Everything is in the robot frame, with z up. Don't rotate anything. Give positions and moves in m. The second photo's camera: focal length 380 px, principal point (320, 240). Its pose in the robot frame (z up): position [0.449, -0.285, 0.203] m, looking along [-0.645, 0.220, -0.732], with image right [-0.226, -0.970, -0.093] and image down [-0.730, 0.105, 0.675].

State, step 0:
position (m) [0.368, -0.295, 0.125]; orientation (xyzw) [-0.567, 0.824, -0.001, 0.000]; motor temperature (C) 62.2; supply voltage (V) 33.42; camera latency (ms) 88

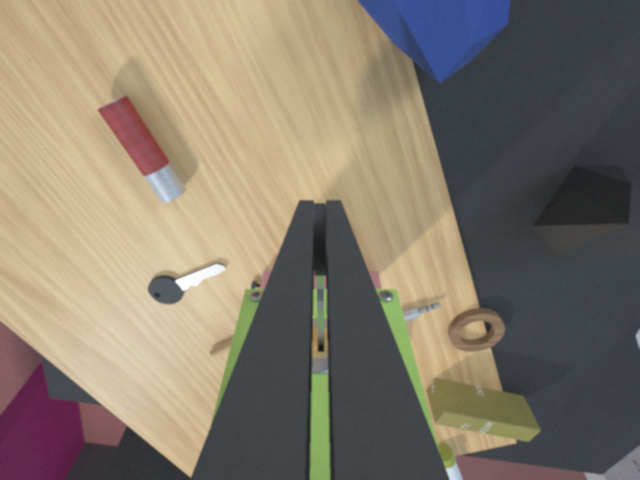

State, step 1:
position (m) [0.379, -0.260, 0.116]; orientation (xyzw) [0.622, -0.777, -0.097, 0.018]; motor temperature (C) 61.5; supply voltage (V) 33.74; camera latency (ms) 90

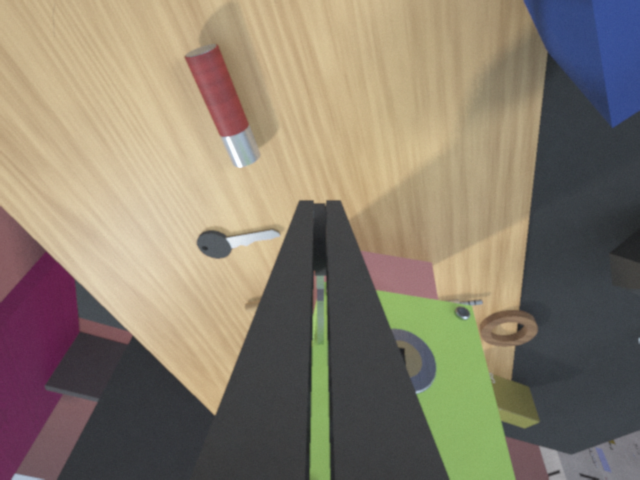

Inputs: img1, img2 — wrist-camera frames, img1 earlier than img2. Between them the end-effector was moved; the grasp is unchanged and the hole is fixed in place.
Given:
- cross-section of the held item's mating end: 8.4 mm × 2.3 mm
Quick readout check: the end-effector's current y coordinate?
-0.260 m

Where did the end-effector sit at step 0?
[0.368, -0.295, 0.125]
